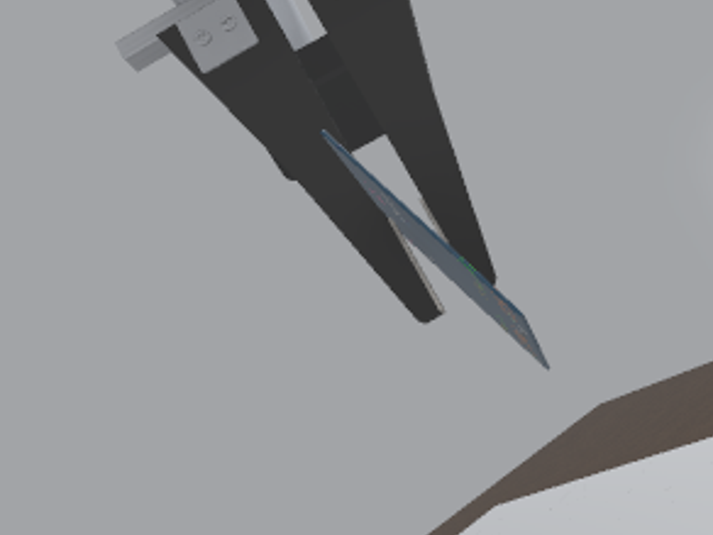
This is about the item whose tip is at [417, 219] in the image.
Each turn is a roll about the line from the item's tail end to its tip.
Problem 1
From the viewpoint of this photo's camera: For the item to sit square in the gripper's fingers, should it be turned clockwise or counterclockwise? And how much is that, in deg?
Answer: 17° clockwise
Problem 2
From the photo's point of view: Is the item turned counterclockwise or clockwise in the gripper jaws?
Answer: Counterclockwise
